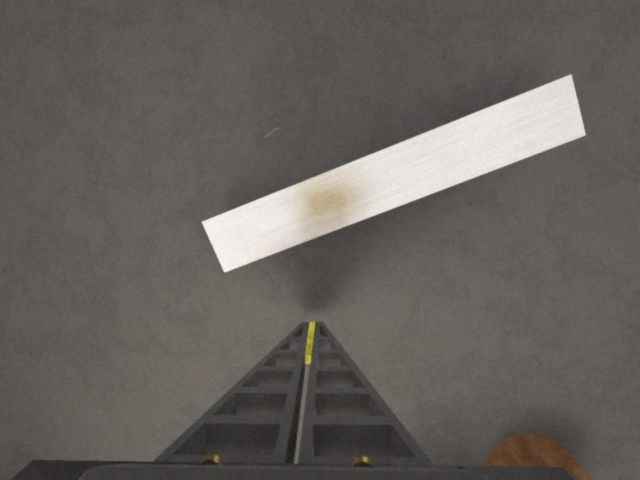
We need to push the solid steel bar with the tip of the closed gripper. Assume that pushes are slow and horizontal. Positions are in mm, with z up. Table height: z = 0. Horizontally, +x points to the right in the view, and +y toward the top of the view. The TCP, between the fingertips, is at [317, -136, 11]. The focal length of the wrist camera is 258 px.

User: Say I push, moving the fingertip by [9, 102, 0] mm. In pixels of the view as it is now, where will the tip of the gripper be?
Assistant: [327, 151]

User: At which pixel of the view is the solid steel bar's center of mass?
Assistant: [379, 182]

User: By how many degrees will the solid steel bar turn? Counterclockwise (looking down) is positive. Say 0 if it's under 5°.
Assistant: -27

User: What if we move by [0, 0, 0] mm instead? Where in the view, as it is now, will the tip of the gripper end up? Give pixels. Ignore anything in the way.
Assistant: [313, 325]

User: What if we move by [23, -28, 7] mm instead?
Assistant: [351, 376]

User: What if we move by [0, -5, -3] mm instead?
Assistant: [312, 330]

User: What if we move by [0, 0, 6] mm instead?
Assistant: [311, 329]
